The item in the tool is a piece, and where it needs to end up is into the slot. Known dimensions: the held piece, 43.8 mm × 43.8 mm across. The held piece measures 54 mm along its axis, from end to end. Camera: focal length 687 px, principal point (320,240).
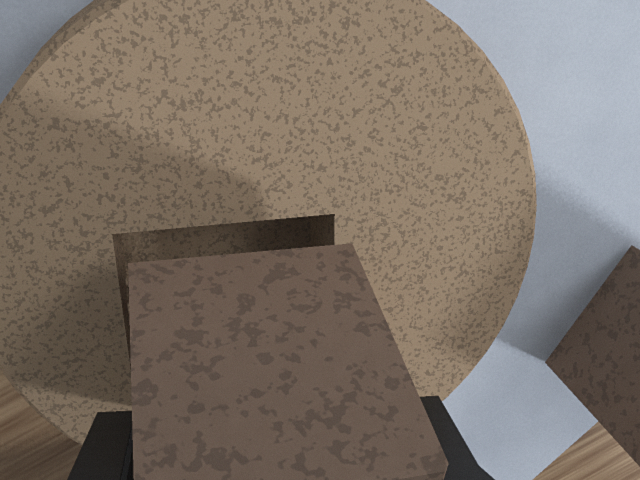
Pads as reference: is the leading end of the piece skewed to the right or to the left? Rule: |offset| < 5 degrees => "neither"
Left
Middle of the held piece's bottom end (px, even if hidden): (243,330)

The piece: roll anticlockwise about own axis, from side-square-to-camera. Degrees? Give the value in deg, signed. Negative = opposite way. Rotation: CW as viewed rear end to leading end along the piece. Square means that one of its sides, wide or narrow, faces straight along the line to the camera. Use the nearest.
-8.4
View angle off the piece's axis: 45.6 degrees

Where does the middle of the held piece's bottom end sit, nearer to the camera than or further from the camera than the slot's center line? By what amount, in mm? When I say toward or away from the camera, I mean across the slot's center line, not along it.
0.5 mm further
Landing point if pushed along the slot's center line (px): (240,318)
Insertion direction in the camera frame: [-0.23, -0.42, 0.88]

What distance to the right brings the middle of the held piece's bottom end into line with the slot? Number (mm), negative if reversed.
-1.6

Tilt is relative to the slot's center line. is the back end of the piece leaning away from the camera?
yes

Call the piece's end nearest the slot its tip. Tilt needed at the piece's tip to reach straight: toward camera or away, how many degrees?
Away, 12.6°
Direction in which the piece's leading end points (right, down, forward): [-0.23, -0.60, 0.76]
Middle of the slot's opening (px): (232,318)

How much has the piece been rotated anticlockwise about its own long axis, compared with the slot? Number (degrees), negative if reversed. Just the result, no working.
-1.0
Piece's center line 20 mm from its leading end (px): (258,403)
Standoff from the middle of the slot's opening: 5.0 mm
